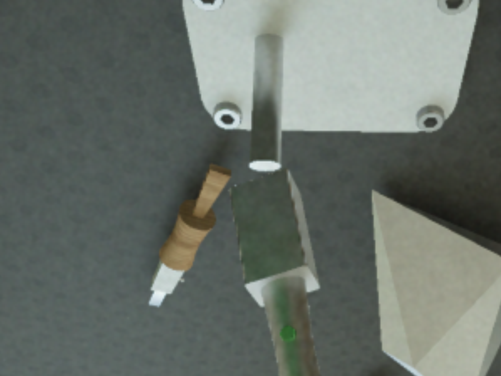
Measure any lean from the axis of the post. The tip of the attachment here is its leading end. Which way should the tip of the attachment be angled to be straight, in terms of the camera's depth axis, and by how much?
Toward the camera, 2°

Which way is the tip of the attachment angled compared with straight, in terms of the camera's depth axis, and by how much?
Away from the camera, 2°

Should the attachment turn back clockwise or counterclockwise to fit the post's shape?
clockwise

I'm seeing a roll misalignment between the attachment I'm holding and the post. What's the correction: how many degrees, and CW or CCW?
16° CW

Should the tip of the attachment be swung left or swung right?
It should be swung right.

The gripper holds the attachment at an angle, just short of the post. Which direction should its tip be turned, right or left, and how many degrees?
Right, 10 degrees
